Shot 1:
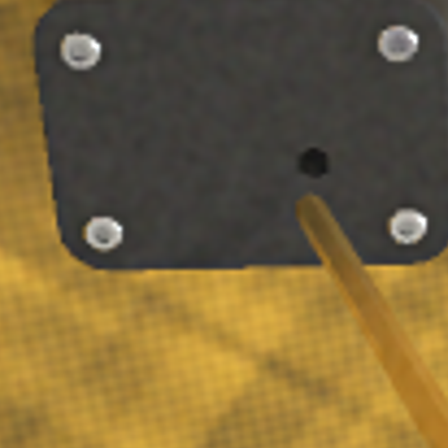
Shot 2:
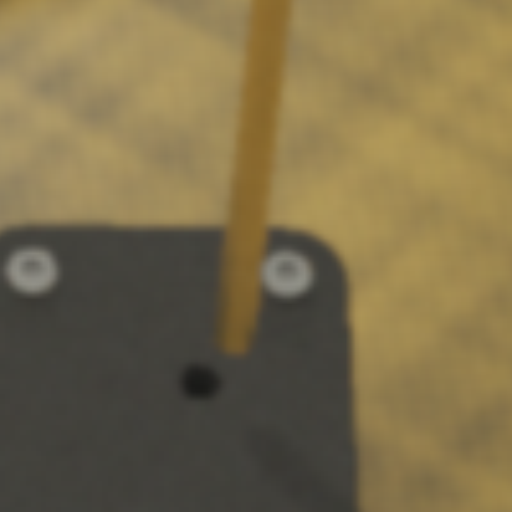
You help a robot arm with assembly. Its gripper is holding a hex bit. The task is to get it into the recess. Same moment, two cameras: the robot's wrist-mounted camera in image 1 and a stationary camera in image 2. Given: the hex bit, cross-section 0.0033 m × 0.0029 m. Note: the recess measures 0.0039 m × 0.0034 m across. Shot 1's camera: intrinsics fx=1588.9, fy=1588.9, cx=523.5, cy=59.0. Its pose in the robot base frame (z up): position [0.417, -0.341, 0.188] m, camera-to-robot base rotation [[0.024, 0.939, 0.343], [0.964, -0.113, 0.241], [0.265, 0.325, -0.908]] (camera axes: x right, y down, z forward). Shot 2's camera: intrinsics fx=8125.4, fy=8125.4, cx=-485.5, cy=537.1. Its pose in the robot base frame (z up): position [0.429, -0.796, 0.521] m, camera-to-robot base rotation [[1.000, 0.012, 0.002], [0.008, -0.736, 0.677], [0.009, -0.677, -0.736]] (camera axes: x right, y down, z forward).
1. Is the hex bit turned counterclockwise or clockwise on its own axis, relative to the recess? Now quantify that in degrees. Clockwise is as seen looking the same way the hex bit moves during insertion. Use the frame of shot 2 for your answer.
Hard to tell from this view: somewhere between 16° clockwise and 18° counterclockwise. I'd look again from closer, or from another side.

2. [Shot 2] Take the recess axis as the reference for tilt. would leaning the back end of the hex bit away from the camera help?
no

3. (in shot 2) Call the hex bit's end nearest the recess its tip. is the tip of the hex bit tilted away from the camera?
no

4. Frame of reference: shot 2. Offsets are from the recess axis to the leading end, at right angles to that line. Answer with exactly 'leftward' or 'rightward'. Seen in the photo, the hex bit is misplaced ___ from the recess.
rightward

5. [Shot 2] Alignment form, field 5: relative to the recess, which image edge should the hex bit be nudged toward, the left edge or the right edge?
Left edge

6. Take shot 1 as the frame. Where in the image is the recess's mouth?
(313, 163)

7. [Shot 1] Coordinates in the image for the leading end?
(308, 206)

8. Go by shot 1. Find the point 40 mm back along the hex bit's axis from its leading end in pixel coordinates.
(423, 399)

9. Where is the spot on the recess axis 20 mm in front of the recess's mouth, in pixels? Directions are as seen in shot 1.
(288, 245)

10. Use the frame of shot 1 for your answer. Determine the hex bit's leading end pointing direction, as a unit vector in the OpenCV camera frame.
[-0.36, -0.33, 0.87]

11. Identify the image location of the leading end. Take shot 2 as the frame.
(233, 344)

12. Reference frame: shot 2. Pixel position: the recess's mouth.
(200, 382)

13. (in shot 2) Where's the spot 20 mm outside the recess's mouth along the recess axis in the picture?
(219, 266)

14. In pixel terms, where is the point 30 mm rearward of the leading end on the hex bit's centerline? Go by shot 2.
(265, 62)

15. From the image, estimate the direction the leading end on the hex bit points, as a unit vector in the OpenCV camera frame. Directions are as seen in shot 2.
[-0.03, 0.75, 0.66]

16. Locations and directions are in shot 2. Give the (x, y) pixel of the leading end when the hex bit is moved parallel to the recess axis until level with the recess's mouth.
(226, 381)

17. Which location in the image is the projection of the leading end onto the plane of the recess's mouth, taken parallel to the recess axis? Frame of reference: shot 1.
(316, 181)

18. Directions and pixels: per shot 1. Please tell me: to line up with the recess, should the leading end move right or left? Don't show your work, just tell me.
Left

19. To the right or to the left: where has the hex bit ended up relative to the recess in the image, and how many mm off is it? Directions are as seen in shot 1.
To the right, 0.8 mm
